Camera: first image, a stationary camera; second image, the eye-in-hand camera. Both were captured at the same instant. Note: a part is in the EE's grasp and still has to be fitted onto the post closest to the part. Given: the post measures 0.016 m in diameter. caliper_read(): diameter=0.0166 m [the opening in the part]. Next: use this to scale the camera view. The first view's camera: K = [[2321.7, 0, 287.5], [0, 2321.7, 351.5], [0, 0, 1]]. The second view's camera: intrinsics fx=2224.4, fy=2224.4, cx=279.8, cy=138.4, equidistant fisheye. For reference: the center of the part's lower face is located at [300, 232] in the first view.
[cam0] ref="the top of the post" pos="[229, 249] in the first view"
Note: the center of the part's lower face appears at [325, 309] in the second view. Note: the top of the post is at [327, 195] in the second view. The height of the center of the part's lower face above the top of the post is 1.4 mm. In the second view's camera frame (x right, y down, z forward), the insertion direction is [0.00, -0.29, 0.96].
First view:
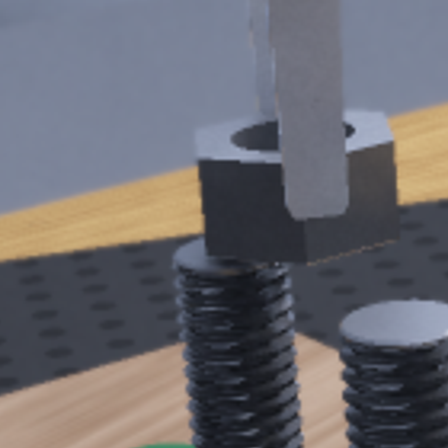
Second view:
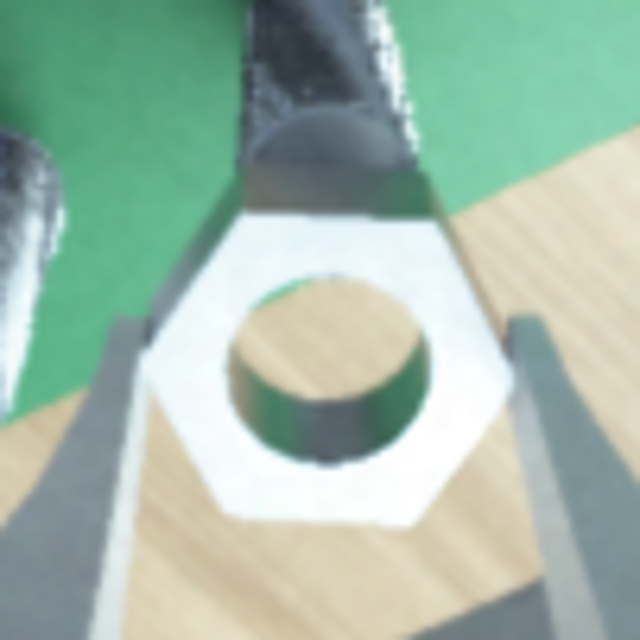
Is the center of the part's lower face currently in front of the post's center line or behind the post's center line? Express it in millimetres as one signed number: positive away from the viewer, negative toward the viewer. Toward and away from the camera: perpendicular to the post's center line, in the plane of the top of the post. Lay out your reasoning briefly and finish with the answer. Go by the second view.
The second view: leading end at [325, 309], post at [327, 195]
The first view: leading end at [300, 232], post at [229, 249]
Let g be the gap along the axis, d the offset away from the second view's camera, and s the offset to the right in the second view
s ≈ -0.7 mm
In the second view it looks 9.6 mm out along the axis: 0.32 g + 0.95 d + 0.01 s = 9.6
In the first view it looks 1.4 mm out along the axis: 0.95 g + 0.04 d + 0.3 s = 1.4
Solving: g = 1.3 mm, d = 9.7 mm
So: 9.7
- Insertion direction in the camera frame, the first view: [0.08, 0.93, 0.35]
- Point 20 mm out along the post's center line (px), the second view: [333, 280]
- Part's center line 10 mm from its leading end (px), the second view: [328, 355]
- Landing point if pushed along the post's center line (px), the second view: [325, 303]
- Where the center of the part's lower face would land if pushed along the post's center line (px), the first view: [301, 242]
